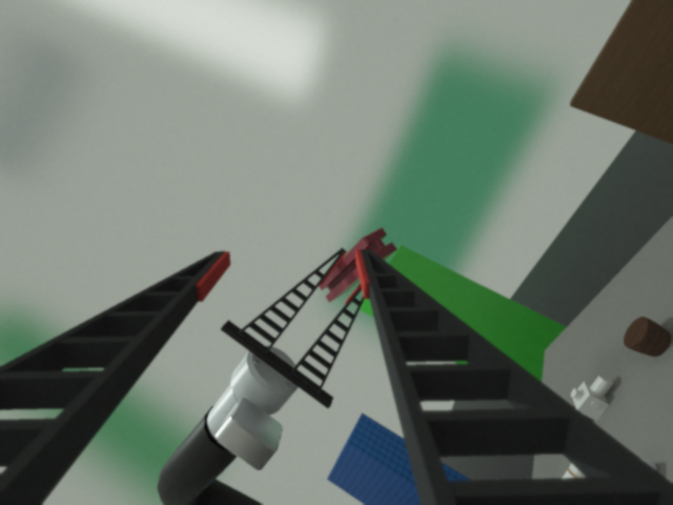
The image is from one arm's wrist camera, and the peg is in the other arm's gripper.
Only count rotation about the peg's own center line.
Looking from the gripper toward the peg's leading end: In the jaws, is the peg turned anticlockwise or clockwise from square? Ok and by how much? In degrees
anticlockwise, 22°
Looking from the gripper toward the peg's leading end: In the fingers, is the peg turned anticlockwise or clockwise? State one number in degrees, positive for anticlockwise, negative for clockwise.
22
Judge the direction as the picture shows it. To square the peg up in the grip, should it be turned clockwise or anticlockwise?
anticlockwise
